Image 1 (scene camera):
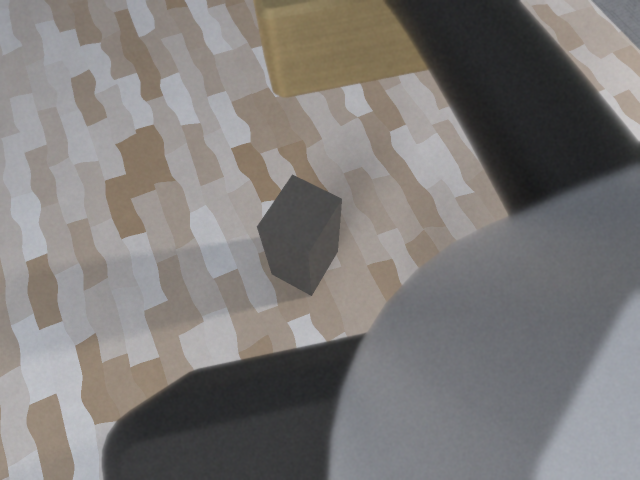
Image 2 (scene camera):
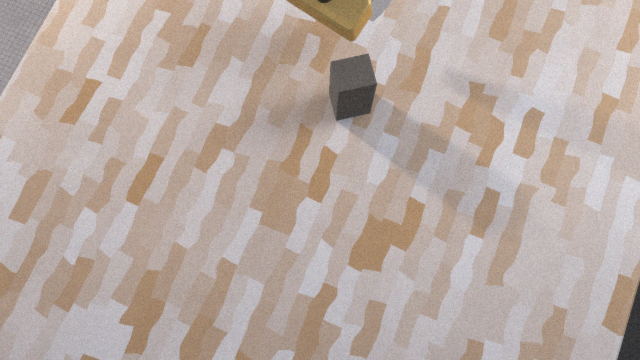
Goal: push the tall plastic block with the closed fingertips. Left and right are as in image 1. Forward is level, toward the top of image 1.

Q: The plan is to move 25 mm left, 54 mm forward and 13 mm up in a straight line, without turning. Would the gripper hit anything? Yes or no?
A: Yes
